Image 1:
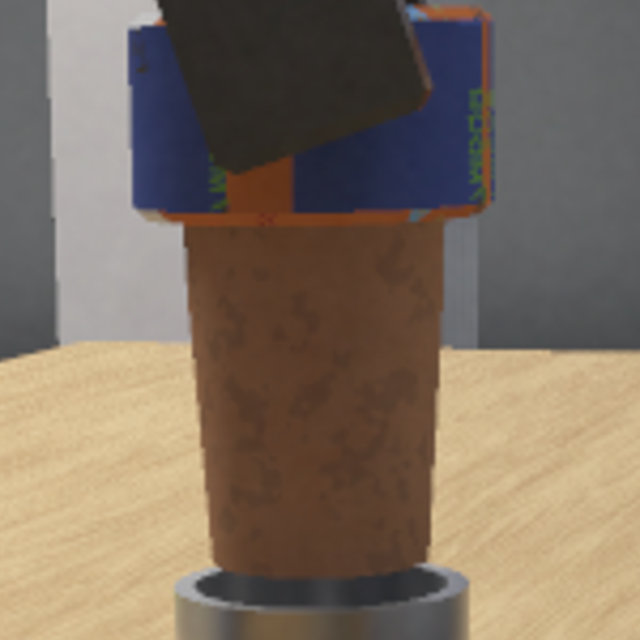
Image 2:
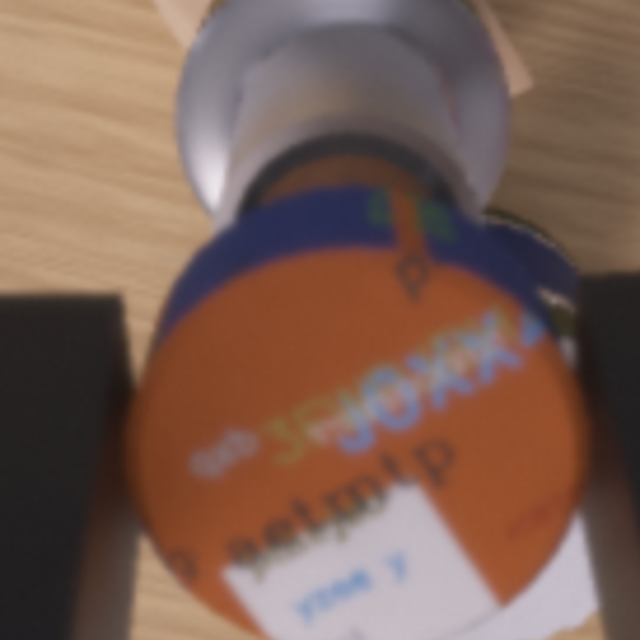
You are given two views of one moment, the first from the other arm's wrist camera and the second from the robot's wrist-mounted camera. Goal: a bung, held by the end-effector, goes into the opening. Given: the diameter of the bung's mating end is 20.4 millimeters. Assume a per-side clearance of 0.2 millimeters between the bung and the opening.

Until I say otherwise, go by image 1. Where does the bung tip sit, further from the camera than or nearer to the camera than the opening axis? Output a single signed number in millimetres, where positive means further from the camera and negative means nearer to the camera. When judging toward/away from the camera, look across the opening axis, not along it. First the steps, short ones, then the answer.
Image 1: tip at (320, 558), opening at (321, 583)
Image 2: tip at (348, 252), opening at (348, 245)
Let g be the gap along the axis, d the offset away from image 1's camera, and s the offset to the right in image 1
s ≈ 0.0 mm
In image 1 it looks 2.0 mm out along the axis: 0.98 g + 0.19 d = 2.0
In image 2 it looks 0.0 mm across the axis (right is positive): -1.0 d - 0.08 s = 0.0
Solving: g = 2.0 mm, d = 0.0 mm
Answer: 0.0

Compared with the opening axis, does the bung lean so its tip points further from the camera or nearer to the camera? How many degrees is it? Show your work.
If it were straight, the bung would be seen about 79° from end-on
It's seen about 79° from end-on
Its tail end leans 79 - 79 = 0°
Answer: 0 degrees

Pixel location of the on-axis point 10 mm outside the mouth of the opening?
(319, 461)

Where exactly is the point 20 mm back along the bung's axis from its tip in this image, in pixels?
(315, 312)

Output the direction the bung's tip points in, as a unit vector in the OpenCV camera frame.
[0.02, 0.98, 0.20]

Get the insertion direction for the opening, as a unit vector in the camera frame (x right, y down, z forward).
[0.02, 0.98, 0.20]

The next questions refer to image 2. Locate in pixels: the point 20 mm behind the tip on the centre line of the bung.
(352, 335)

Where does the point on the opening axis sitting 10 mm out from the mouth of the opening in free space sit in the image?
(349, 282)

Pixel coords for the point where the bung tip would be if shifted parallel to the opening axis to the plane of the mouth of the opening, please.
(348, 245)

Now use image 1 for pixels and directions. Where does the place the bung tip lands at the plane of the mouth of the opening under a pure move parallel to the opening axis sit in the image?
(321, 583)
